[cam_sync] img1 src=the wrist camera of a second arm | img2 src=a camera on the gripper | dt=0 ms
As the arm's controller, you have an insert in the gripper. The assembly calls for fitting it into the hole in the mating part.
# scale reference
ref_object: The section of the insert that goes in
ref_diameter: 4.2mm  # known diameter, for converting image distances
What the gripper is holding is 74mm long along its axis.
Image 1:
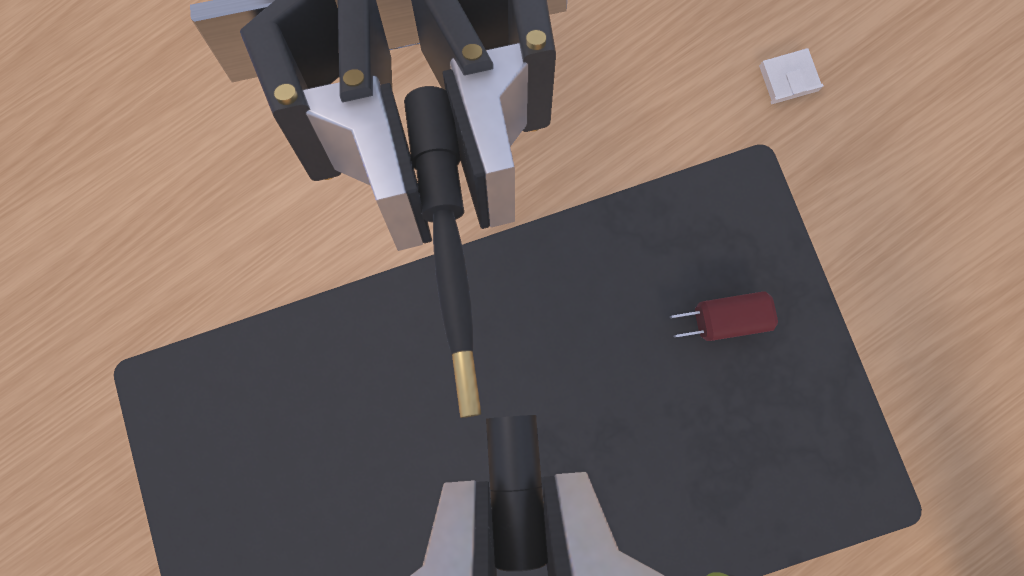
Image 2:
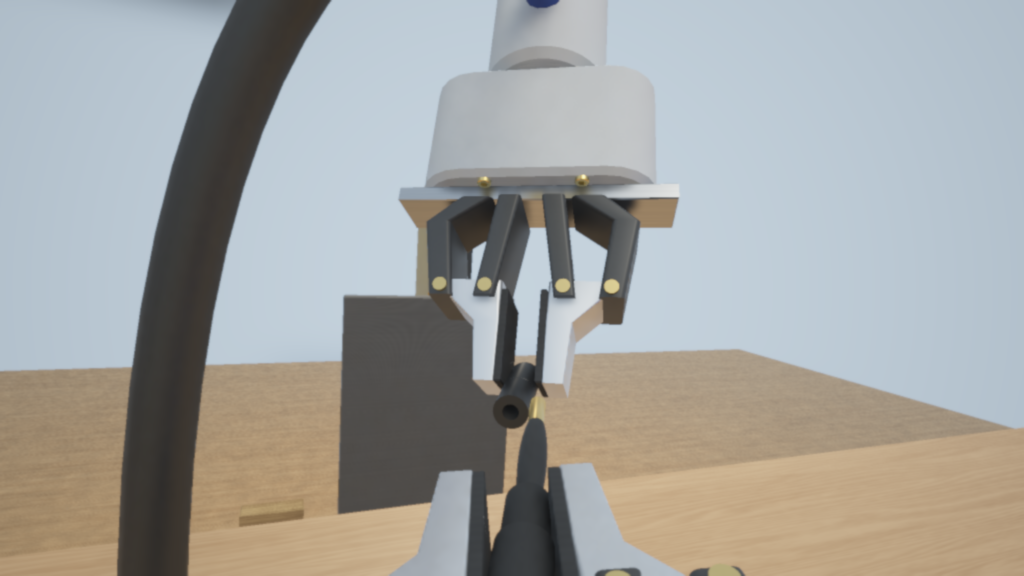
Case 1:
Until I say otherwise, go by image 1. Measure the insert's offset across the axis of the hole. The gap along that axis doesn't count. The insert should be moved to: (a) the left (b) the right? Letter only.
b

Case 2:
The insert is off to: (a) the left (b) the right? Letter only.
a

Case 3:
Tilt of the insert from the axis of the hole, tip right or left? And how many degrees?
5 degrees right

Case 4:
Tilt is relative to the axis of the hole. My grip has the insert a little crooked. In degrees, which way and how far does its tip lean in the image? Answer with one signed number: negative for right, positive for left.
-5°

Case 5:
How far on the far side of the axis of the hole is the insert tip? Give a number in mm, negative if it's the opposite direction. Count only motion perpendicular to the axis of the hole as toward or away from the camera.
-3.3

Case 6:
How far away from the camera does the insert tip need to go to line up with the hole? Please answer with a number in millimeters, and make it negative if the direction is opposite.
3.3

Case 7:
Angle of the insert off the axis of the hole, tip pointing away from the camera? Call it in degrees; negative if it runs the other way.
-3
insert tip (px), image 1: x=470, y=416
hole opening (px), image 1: x=511, y=416
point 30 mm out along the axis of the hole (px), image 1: x=501, y=276
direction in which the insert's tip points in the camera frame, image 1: [0.16, 0.95, -0.28]
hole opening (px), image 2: x=510, y=412
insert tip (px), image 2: x=538, y=403
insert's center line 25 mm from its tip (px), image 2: x=533, y=451
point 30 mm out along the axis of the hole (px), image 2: x=487, y=467
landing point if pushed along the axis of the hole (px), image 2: x=538, y=402
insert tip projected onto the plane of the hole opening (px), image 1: x=471, y=419

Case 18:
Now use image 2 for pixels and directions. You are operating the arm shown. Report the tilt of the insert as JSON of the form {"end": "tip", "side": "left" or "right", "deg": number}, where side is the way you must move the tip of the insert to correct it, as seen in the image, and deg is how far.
{"end": "tip", "side": "right", "deg": 6}

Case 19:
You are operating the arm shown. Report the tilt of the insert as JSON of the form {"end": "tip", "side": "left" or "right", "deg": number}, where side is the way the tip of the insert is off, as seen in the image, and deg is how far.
{"end": "tip", "side": "left", "deg": 6}
